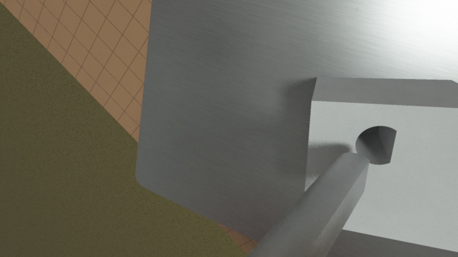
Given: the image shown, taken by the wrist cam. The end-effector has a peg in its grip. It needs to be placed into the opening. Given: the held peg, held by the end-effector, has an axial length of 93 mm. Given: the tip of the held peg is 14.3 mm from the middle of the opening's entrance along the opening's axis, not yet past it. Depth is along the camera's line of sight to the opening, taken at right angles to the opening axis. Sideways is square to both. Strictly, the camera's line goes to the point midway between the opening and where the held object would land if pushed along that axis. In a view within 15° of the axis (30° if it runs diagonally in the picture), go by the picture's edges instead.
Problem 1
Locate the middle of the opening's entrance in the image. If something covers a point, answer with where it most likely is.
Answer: x=379, y=145
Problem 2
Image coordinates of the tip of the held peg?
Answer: x=353, y=172
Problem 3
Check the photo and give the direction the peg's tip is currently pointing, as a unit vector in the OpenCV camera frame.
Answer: [0.64, -0.32, 0.70]
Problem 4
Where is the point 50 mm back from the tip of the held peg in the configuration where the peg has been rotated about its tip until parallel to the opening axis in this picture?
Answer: x=363, y=244
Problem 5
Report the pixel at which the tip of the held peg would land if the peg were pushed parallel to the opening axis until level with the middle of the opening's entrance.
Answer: x=351, y=159
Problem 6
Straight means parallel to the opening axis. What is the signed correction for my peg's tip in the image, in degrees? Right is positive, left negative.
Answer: -19.2°
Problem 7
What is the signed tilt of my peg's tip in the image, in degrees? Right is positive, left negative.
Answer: 19.2°
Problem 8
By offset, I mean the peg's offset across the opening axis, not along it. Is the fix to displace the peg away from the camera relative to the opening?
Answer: No
